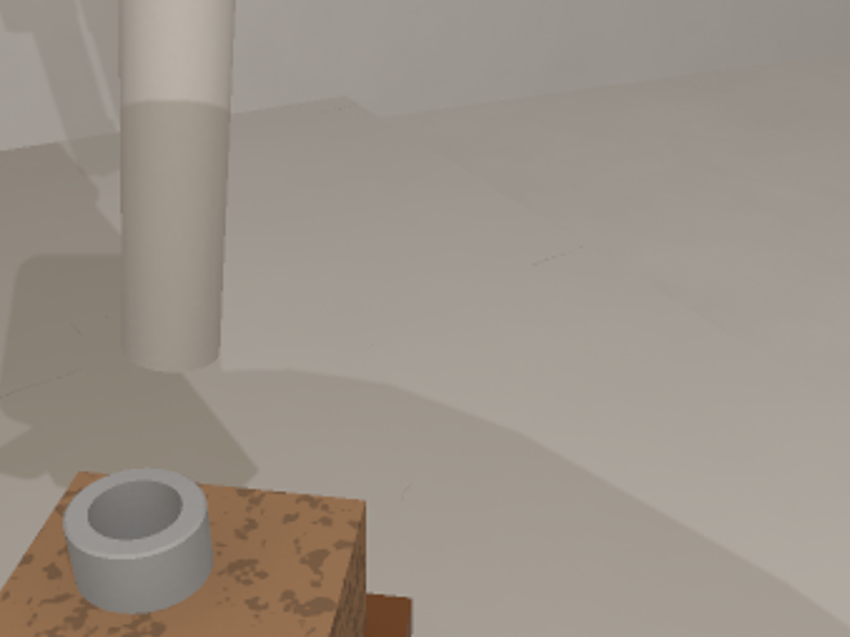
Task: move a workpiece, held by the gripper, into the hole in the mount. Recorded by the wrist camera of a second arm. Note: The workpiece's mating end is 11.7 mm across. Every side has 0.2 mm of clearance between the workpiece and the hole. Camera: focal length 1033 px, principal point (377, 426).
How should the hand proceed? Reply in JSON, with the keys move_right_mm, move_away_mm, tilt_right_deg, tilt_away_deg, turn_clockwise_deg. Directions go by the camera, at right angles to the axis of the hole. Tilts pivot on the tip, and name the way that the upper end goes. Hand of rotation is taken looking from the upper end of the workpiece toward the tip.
{"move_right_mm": -7.3, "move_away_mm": -3.8, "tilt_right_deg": -8, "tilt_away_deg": -2, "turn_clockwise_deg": 0}
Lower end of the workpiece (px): (171, 349)
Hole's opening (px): (135, 509)
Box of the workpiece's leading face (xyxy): [122, 328, 219, 372]
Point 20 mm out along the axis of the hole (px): (112, 377)
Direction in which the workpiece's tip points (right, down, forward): [-0.12, 0.85, 0.51]
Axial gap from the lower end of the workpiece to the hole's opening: 21 mm
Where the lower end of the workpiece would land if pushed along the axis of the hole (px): (189, 482)
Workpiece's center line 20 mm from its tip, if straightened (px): (151, 193)
